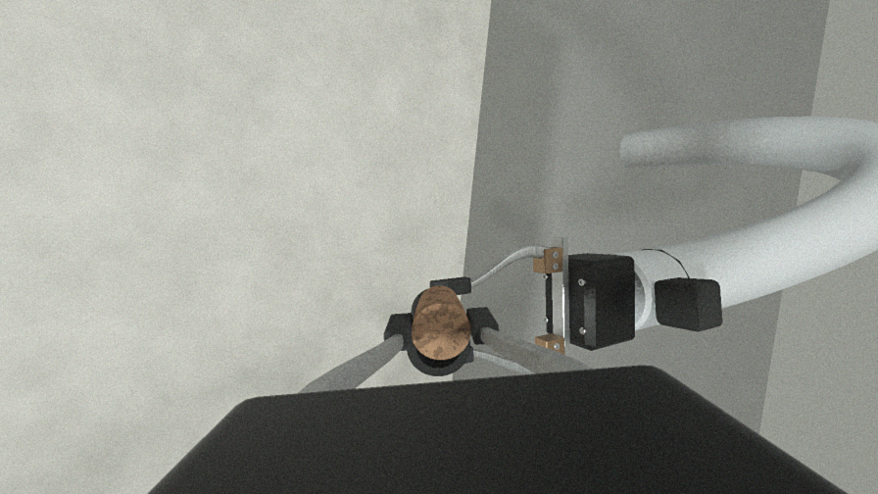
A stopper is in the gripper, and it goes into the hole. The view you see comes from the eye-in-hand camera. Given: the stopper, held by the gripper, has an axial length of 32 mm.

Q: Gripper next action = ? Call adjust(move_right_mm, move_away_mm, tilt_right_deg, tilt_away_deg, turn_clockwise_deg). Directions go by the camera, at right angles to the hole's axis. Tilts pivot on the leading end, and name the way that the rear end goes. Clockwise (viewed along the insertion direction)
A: adjust(-2.0, 25.4, 0, 0, 0)
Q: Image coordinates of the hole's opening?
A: x=438, y=347
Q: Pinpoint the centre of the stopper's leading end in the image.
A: x=439, y=304
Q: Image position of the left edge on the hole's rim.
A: x=416, y=349
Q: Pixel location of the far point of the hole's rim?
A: x=440, y=368
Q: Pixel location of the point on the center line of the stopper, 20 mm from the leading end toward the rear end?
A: x=440, y=320
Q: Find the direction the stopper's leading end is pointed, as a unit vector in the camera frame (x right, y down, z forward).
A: [-0.03, -0.18, 0.98]
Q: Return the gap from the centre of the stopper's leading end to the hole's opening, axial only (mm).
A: 7
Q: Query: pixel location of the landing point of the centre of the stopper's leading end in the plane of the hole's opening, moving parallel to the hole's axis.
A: x=438, y=300
